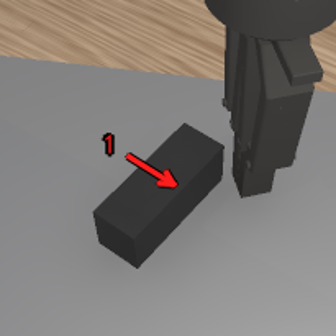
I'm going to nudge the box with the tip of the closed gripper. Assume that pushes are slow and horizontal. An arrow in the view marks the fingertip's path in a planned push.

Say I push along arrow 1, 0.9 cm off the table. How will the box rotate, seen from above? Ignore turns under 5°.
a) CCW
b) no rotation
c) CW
c
